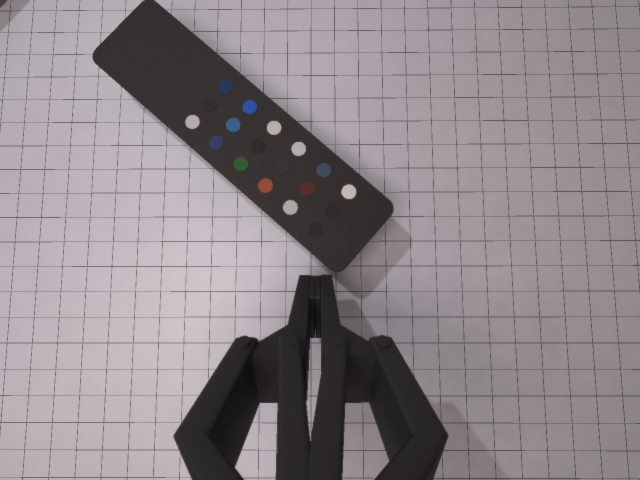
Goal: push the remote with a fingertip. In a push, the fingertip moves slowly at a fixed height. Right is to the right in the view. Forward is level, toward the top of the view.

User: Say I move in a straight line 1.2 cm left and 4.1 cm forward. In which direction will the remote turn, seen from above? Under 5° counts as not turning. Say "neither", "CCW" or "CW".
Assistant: CCW
